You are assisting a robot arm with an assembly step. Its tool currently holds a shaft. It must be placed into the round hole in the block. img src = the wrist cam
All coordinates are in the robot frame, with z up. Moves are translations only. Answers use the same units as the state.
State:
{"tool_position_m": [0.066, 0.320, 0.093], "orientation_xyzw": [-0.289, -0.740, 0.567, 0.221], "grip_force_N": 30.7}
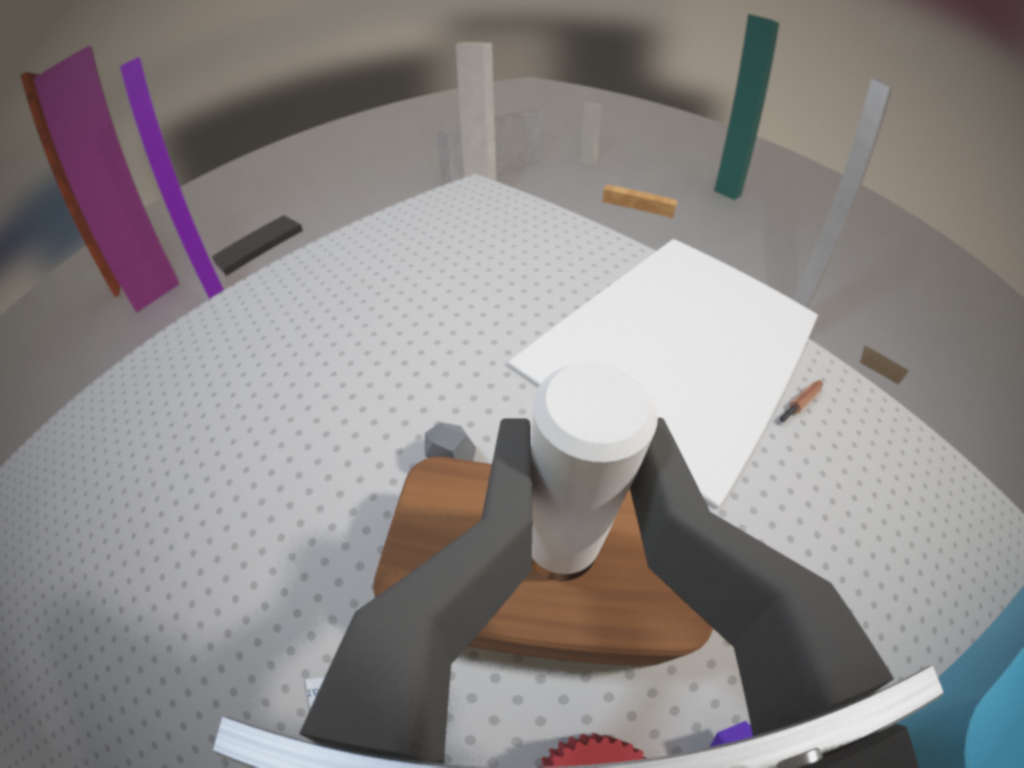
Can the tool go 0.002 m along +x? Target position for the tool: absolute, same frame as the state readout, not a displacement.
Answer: [0.068, 0.320, 0.093]
